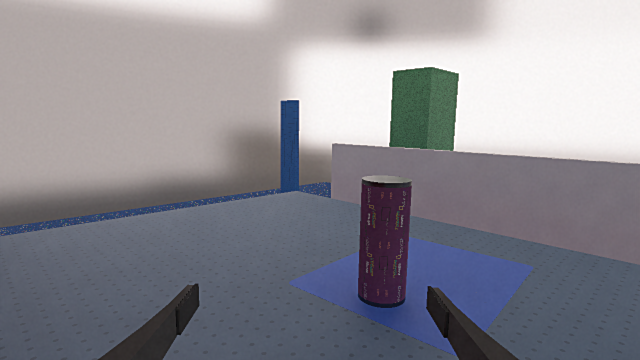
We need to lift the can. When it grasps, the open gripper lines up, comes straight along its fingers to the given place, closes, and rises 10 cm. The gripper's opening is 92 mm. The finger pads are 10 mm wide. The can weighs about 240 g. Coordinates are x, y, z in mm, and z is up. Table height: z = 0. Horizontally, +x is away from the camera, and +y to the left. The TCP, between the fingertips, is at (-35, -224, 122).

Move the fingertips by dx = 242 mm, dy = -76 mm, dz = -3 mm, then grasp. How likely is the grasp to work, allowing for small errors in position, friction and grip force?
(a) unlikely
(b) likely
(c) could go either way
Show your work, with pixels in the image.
Open fingertips: (345, 192) and (431, 193)
Their height above the table: 120 mm
Way in: clear.
The fingers overlap it by 23 mm from their tips.
Width at the pads: 51 mm
Once gripped, the pads press on it about 10° from head-on.
Weight: about 240 g
Center of mass: (383, 239)
The pads can hold that.
Answer: b

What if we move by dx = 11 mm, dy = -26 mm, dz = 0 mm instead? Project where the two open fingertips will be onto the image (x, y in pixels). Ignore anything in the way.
(268, 283) and (479, 286)

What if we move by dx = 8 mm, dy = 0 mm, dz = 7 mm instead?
(204, 270) and (422, 273)

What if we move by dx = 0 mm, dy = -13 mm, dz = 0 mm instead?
(230, 294) and (457, 296)

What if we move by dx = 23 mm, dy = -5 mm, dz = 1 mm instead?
(226, 269) and (424, 271)

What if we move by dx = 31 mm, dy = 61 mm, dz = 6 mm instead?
(94, 251) and (284, 253)

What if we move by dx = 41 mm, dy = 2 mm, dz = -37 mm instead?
(224, 324) and (397, 326)

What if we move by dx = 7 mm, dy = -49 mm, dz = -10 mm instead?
(320, 310) and (534, 312)
